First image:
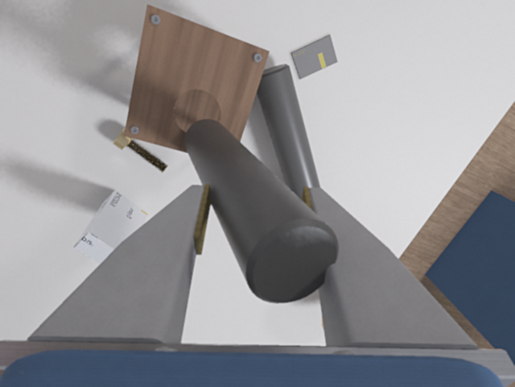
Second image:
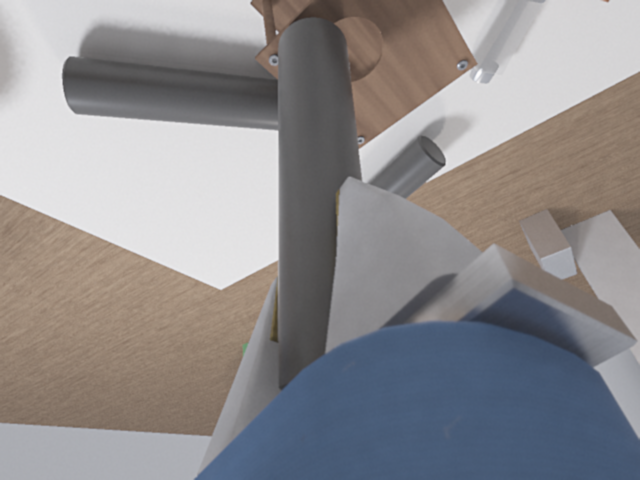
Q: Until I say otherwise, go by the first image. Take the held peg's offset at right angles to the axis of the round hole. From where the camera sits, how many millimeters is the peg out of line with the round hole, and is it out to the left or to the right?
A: 4.3 mm, to the right
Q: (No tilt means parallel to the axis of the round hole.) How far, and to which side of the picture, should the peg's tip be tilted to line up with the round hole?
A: 11.0° to the right
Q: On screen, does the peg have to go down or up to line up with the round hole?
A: Up
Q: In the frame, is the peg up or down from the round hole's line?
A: It's down from the line in the frame.
